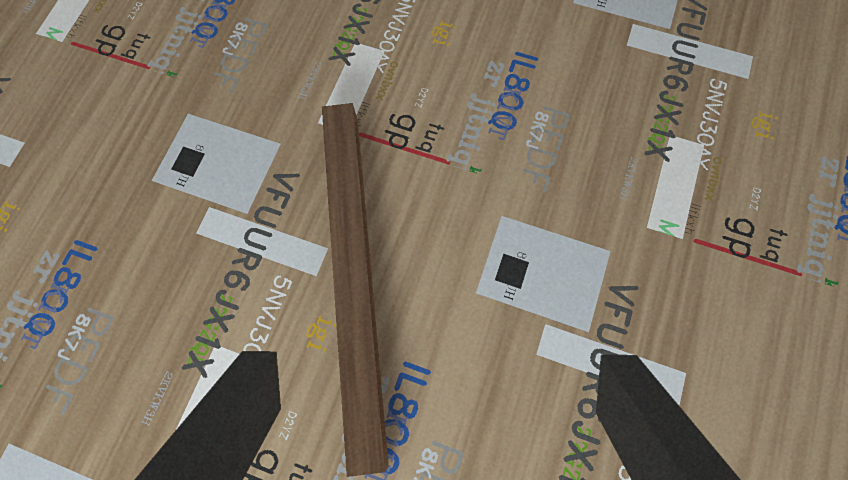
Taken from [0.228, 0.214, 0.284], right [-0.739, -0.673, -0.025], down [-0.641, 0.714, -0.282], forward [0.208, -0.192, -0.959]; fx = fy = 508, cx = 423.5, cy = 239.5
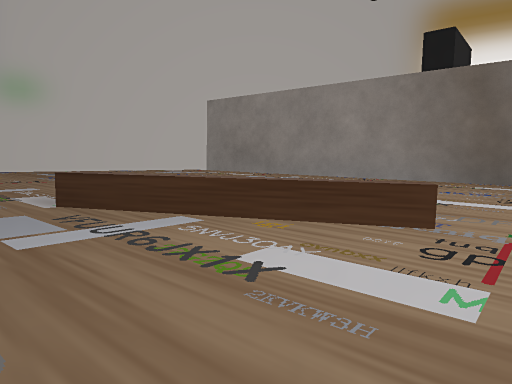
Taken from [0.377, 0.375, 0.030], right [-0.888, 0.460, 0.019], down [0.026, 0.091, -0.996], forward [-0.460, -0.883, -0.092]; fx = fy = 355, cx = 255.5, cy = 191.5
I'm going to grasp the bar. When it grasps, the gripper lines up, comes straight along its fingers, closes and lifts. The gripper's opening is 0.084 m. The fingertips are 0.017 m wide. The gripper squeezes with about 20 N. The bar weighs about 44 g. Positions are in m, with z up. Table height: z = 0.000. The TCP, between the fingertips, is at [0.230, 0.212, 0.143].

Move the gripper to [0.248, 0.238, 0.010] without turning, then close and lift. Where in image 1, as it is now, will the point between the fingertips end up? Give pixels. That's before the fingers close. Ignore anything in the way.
[377, 397]

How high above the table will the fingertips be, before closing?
0.010 m

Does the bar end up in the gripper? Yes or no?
Yes

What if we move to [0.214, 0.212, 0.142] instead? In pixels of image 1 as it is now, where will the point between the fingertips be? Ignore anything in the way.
[481, 420]

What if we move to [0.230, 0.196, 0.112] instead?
[469, 343]

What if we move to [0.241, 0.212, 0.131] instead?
[410, 354]
